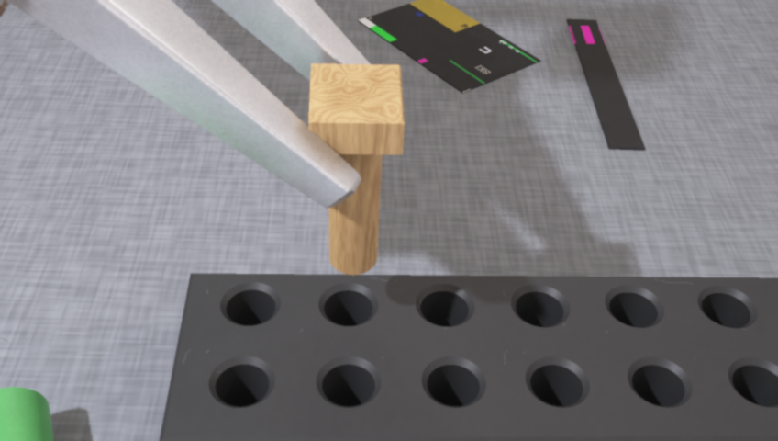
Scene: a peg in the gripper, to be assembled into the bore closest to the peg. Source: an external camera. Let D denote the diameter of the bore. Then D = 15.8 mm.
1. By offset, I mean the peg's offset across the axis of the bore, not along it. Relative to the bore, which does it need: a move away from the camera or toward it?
away

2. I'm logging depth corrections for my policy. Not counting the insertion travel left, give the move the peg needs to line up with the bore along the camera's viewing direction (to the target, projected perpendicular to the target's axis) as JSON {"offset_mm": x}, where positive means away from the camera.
{"offset_mm": 3}

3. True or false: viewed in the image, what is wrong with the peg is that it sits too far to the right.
True

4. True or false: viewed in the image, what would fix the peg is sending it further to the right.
False

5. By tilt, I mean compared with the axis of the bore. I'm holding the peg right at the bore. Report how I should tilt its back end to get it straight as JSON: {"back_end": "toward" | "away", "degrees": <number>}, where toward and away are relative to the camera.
{"back_end": "away", "degrees": 5.7}
